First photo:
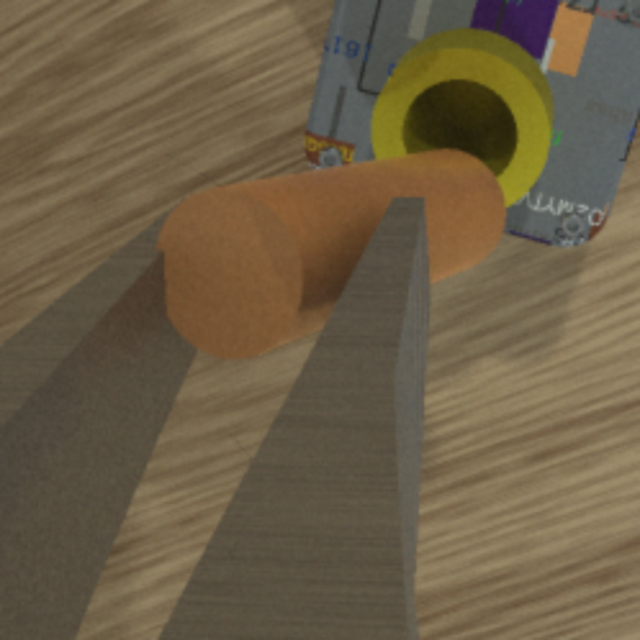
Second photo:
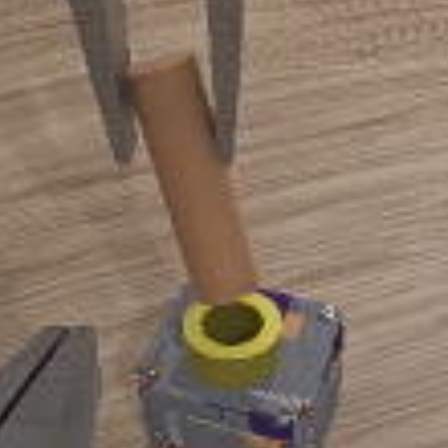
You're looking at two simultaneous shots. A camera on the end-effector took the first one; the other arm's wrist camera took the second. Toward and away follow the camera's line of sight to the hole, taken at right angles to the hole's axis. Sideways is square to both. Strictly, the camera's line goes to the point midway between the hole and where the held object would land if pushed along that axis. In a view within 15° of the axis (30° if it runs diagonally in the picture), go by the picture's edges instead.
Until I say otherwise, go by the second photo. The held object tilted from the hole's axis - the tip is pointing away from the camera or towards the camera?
Towards
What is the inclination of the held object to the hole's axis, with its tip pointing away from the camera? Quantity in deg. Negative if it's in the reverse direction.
-17
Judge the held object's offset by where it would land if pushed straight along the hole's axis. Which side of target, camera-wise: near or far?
Near.
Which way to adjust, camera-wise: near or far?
Far.
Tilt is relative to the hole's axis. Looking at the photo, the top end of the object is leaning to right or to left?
left
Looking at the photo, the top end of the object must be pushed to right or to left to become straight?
right
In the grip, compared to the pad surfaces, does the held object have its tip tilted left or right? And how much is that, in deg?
14° right
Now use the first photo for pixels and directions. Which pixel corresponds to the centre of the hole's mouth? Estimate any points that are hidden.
(459, 135)
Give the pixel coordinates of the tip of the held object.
(447, 210)
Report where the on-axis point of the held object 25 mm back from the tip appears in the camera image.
(375, 230)
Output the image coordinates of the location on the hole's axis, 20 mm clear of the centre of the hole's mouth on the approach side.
(444, 179)
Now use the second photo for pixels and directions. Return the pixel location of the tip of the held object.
(227, 288)
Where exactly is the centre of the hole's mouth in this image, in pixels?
(232, 322)
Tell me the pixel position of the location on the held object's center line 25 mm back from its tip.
(201, 202)
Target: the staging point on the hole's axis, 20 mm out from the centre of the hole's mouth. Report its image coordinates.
(228, 269)
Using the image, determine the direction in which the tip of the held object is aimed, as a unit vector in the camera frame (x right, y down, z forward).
[0.24, 0.82, 0.52]
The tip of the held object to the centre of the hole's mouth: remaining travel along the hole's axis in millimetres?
18.2 mm
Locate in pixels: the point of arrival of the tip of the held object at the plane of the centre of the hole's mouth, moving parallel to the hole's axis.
(230, 336)
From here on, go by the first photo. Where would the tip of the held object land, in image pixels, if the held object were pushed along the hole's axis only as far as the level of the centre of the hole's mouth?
(461, 168)
